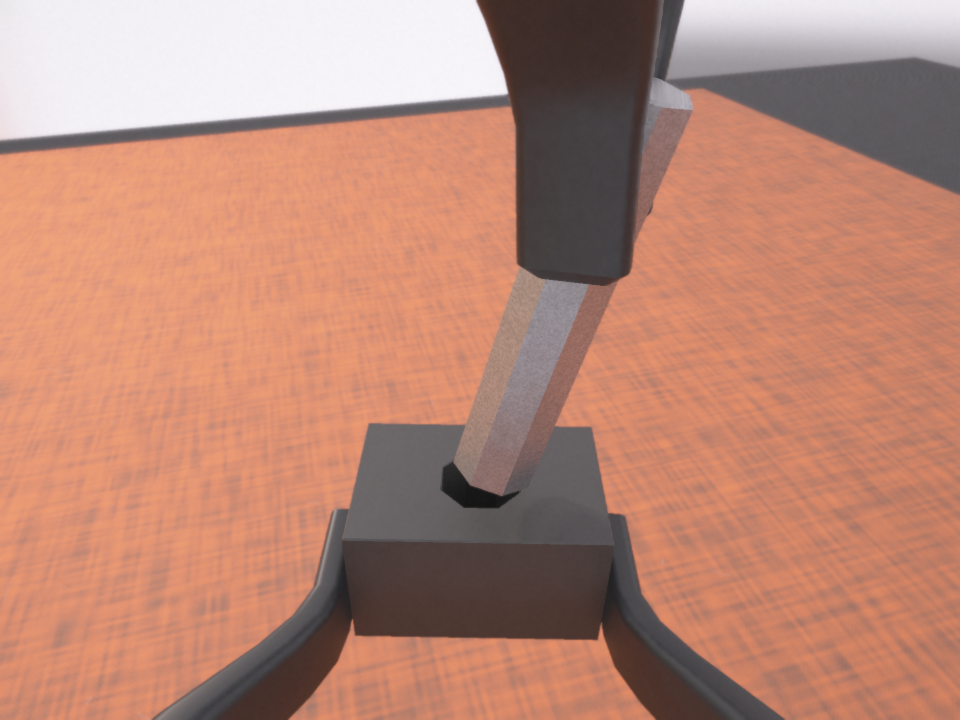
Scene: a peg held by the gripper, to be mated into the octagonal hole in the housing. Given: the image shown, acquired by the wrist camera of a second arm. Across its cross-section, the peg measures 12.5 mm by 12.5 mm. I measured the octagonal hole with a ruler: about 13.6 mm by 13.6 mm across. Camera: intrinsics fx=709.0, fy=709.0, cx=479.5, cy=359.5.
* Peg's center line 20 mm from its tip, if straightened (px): x=496, y=362
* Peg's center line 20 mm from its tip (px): x=529, y=370
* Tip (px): x=492, y=465
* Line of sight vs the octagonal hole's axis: 46.8°
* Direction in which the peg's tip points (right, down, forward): [-0.26, 0.78, 0.57]
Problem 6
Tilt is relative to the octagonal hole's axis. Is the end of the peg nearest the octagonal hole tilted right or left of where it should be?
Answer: left
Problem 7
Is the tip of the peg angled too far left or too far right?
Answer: Too far left
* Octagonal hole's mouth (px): x=481, y=478
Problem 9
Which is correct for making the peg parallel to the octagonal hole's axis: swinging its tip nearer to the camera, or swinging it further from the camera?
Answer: Nearer
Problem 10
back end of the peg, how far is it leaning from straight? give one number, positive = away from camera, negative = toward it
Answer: -2.1°
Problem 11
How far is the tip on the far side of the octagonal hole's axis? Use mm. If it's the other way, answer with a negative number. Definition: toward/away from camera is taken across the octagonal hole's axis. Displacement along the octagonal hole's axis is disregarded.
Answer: -4
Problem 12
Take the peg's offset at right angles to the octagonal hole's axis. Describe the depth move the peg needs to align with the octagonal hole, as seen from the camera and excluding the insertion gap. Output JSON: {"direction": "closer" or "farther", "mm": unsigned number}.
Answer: {"direction": "farther", "mm": 4}
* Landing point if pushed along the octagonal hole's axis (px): x=491, y=496
